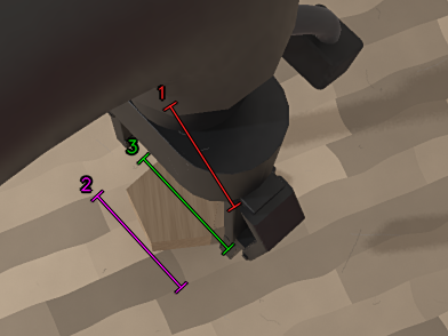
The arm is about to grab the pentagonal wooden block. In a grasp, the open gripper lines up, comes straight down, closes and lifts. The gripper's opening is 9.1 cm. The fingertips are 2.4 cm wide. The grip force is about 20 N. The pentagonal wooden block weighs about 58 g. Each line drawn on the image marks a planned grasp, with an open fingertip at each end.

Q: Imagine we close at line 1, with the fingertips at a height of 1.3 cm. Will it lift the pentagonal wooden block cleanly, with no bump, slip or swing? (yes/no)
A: no
